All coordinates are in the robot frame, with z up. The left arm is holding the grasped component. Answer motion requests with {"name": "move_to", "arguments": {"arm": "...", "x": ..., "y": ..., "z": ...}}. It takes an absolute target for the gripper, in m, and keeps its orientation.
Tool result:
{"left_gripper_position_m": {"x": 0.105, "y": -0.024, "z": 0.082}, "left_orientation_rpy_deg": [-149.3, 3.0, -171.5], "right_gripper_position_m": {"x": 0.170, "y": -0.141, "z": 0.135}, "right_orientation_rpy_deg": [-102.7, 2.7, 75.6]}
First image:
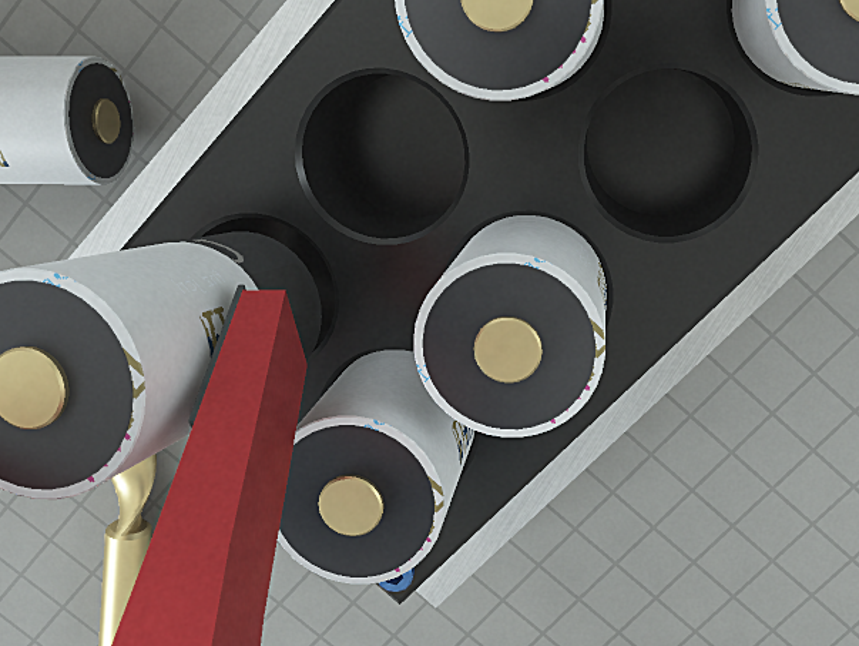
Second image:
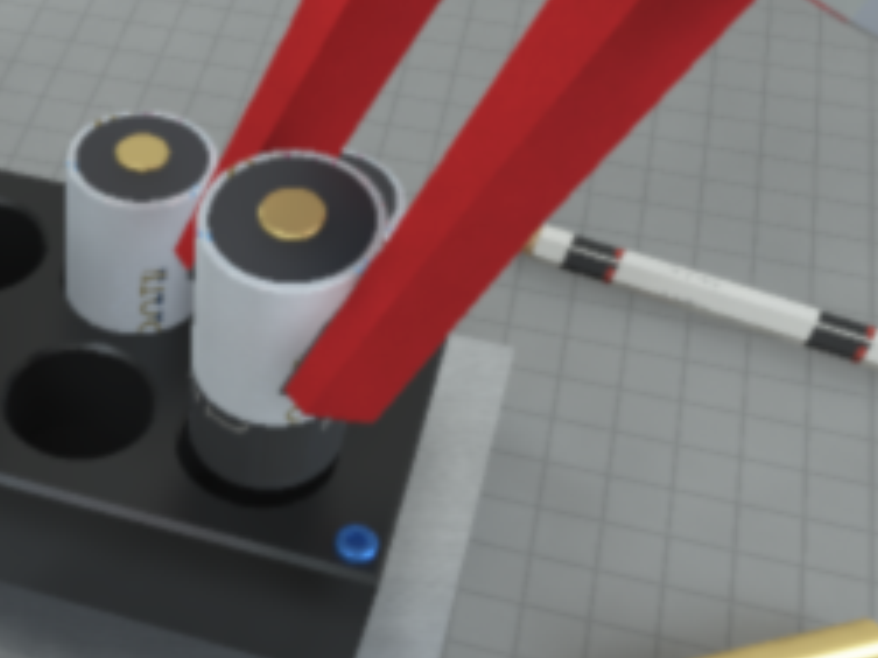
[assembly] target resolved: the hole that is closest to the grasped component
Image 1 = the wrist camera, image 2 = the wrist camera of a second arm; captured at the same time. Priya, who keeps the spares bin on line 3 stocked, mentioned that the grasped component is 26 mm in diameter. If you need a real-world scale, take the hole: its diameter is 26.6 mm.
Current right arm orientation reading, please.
[-102.7, 2.7, 75.6]
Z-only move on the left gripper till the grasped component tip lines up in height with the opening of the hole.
{"name": "move_to", "arguments": {"arm": "left", "x": 0.105, "y": -0.024, "z": 0.078}}
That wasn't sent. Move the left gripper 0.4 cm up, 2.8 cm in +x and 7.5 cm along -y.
{"name": "move_to", "arguments": {"arm": "left", "x": 0.133, "y": -0.099, "z": 0.086}}
